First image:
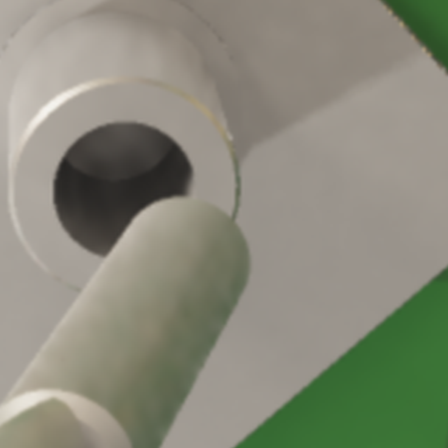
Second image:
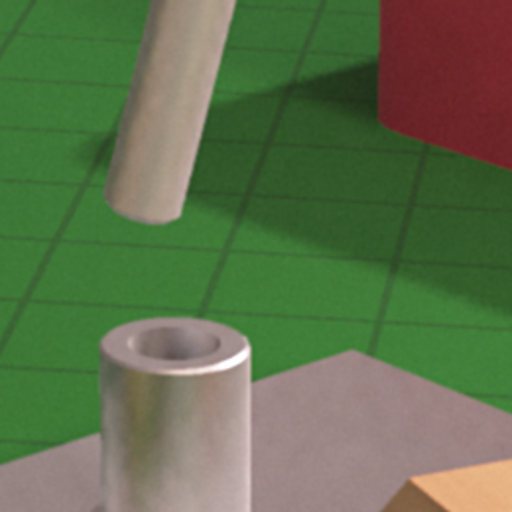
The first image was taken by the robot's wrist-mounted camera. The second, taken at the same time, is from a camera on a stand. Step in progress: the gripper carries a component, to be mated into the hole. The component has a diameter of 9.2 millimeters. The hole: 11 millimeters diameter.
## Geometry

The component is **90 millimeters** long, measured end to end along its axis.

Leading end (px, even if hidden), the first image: [188, 256]
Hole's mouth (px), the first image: [124, 191]
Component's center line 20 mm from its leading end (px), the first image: [129, 351]
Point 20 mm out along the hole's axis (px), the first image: [135, 272]
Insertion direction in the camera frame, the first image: [0.01, -0.35, 0.94]
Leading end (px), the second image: [139, 211]
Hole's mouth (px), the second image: [174, 343]
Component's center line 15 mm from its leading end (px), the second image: [170, 92]
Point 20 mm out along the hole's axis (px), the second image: [172, 184]
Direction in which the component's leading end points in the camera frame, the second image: [-0.30, 0.86, 0.41]
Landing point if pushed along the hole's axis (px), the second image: [141, 342]
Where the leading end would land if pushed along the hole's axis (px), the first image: [175, 190]
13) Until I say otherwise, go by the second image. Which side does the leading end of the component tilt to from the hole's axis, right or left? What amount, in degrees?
14.1 degrees left
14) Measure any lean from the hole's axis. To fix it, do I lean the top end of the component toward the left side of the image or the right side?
Left side
